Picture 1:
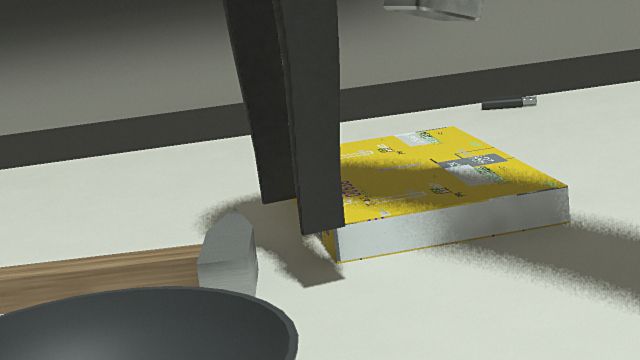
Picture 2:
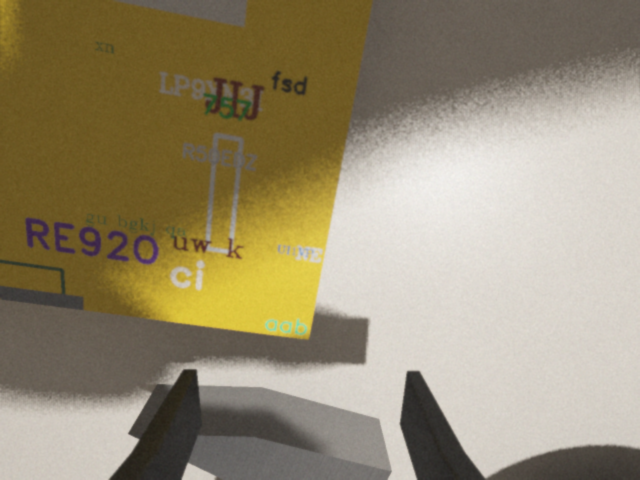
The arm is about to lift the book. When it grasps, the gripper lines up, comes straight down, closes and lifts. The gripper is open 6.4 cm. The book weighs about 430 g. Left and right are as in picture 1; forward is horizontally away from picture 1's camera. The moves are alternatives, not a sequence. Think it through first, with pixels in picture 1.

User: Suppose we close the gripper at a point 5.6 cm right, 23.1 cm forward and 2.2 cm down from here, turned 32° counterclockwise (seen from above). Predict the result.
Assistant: Open fingertips: [351, 145] and [422, 149]
Their height above the table: 0.8 cm
Way in: a finger hits the book at [413, 135].
Answer: A finger hits the book on the way in.

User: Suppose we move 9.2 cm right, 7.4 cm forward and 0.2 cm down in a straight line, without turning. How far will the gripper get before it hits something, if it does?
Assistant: Path of the gripper's tip: [301, 214] to [460, 165]
Height above the table: 3.0 cm to 2.8 cm
Nothing is in the way.
Answer: All the way
